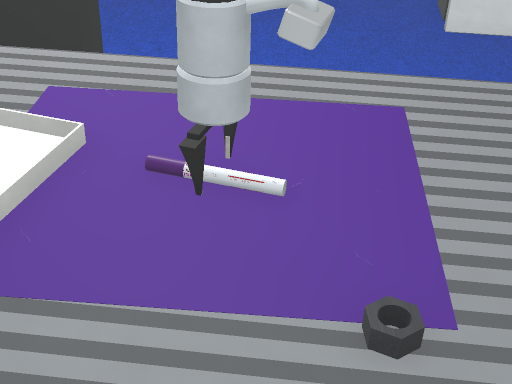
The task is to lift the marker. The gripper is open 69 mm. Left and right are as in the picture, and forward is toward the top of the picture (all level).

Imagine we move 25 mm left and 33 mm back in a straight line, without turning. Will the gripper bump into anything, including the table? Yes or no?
Yes
